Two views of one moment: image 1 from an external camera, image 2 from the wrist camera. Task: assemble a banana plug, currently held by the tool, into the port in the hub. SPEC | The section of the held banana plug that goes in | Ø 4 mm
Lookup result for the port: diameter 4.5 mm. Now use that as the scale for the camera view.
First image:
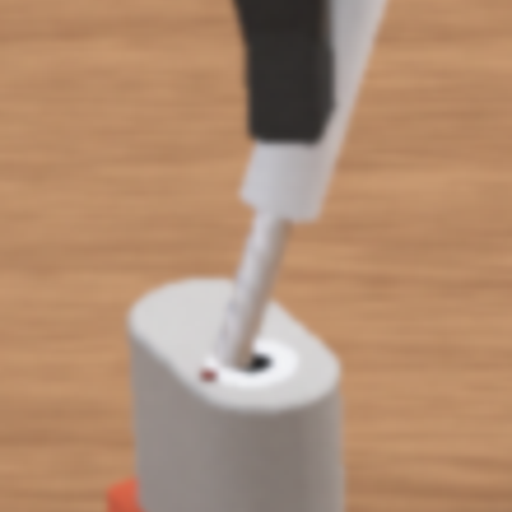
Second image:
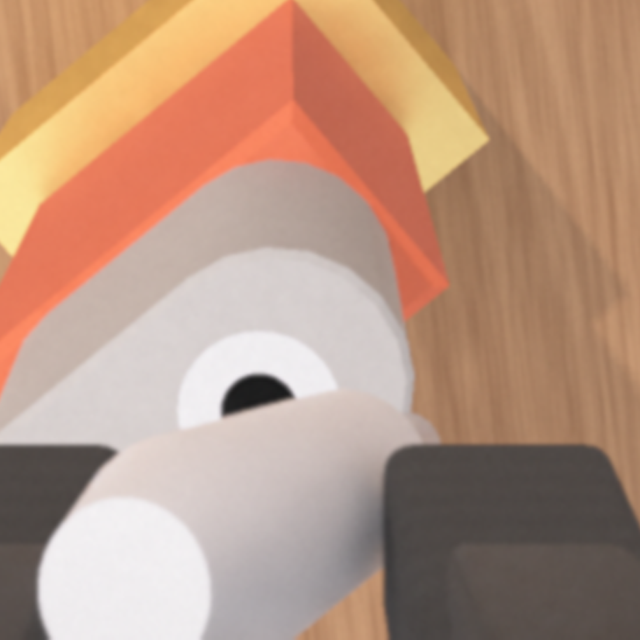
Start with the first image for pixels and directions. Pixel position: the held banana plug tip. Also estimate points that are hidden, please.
[229, 364]

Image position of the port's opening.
[252, 363]

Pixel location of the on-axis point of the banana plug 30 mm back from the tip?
[313, 96]

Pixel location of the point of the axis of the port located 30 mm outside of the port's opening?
[241, 107]

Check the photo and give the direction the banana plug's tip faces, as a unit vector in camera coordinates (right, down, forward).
[-0.30, 0.94, 0.19]

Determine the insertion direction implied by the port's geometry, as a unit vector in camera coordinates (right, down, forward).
[0.00, 0.92, 0.38]

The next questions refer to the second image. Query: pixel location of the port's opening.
[259, 410]

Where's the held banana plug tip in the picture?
[407, 448]

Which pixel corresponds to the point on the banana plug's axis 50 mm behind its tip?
[144, 580]

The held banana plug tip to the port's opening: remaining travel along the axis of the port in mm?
4.6 mm

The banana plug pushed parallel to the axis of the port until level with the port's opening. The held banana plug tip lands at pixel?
[402, 418]

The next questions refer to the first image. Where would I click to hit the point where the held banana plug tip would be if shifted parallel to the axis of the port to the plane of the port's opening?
[231, 403]

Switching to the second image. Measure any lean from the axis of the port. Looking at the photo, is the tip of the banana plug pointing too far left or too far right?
It's pointing too far right.

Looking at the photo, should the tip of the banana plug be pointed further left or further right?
It should be pointed further left.

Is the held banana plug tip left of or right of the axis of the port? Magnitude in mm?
right, 8.2 mm

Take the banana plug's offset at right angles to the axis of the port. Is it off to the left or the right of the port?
right

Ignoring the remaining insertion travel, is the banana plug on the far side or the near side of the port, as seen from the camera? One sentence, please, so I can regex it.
It is on the far side.

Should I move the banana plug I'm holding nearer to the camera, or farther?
I should move it nearer.

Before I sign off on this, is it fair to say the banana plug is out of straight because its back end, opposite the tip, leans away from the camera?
No

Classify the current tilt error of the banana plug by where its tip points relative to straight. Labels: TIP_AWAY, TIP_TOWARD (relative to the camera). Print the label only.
TIP_AWAY
